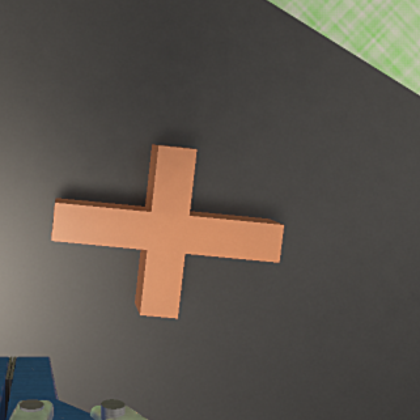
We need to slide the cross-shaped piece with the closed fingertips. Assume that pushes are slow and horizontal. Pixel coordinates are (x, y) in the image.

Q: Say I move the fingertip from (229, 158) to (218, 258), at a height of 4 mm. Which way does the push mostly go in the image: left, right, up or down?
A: down

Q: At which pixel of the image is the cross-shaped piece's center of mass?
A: (164, 229)

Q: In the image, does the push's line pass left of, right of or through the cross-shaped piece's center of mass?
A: Right of it

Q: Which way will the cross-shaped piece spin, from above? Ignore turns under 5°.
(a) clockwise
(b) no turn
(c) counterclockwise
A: a
